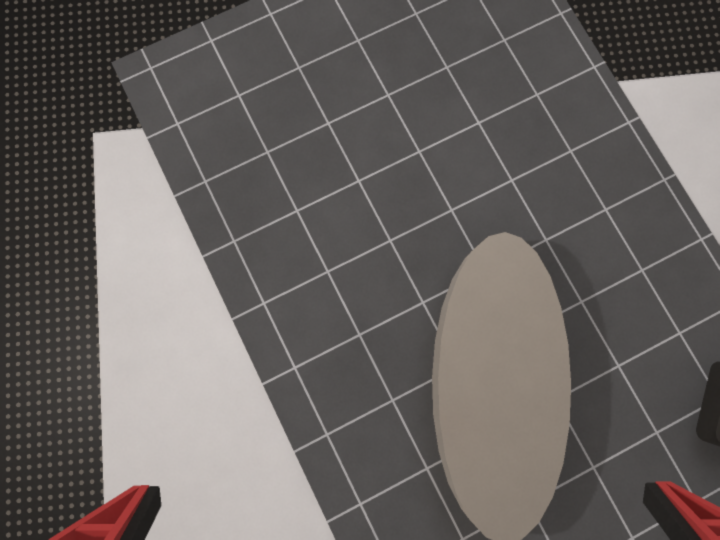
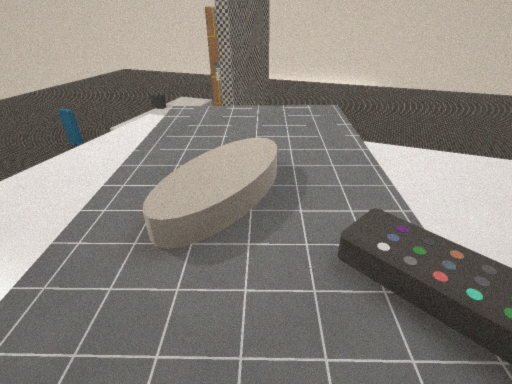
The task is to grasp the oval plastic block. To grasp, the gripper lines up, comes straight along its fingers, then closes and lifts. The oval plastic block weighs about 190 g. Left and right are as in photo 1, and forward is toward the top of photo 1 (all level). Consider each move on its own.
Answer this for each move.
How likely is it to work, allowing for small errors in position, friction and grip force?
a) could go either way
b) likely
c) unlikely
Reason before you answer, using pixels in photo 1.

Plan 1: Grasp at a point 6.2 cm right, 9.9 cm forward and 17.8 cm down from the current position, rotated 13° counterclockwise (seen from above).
Open fingertips: [392, 261] and [580, 218]
Their height above the table: 1.3 cm
Way in: clear.
The fingers overlap it by 1.4 cm from their tips.
They meet a corner or a slope.
That's too steep for friction to hold.
Answer: c

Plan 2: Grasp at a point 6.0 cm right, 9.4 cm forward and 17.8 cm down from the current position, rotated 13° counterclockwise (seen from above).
Open fingertips: [390, 270] and [578, 227]
Their height above the table: 1.3 cm
Way in: clear.
The fingers overlap it by 1.4 cm from their tips.
They meet a corner or a slope.
That's too steep for friction to hold.
Answer: c
